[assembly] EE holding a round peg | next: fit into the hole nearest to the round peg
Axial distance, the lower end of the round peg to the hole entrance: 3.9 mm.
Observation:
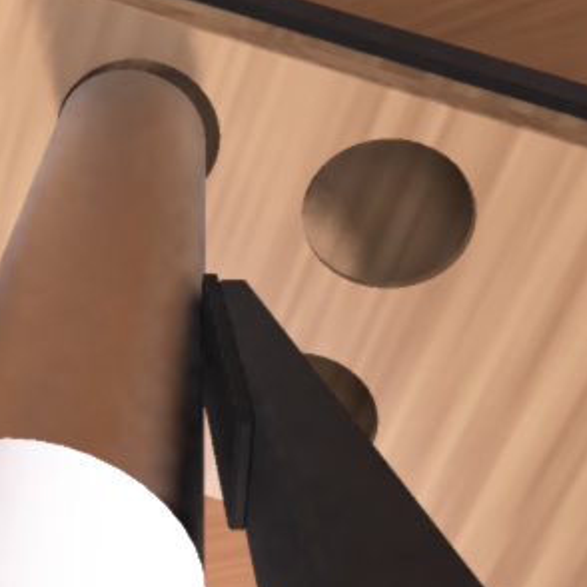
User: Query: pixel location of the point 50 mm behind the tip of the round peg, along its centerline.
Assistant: [85, 360]
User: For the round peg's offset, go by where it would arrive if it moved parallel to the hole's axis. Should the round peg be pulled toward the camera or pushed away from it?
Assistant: pushed
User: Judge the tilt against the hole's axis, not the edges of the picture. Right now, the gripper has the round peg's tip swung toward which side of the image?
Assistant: Right
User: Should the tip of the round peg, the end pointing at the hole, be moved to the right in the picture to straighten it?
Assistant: No
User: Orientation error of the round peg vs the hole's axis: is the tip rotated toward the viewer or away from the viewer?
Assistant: Toward
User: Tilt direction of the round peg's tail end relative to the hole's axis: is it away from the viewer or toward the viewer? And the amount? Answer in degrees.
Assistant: Away, 3.8°
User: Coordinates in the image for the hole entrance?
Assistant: [137, 136]
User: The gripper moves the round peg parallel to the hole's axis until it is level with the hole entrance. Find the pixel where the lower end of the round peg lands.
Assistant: [131, 127]
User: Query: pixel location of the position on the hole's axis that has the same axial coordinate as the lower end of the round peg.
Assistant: [136, 145]
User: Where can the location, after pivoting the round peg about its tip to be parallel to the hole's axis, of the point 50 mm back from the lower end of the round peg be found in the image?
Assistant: [114, 341]
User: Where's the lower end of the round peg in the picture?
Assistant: [130, 137]
